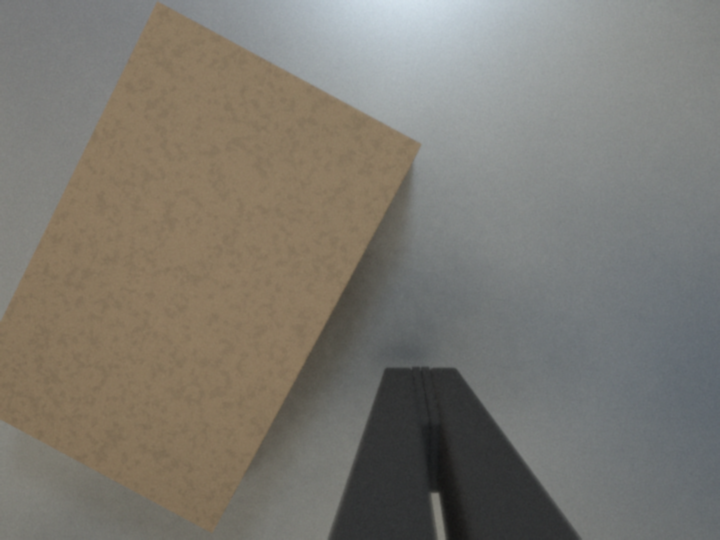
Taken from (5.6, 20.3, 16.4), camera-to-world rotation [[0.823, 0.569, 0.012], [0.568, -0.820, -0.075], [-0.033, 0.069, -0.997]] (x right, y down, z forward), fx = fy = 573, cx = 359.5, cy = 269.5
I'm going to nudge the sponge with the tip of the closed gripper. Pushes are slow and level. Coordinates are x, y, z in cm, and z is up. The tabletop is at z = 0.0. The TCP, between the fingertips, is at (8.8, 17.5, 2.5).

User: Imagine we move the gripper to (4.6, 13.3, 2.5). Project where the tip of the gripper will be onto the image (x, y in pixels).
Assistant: (188, 436)

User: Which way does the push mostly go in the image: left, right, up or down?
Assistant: left

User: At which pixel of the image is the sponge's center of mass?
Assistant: (204, 270)

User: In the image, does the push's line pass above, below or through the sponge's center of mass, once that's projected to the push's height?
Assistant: Below it

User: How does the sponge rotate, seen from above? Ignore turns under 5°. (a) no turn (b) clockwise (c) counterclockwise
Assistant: b
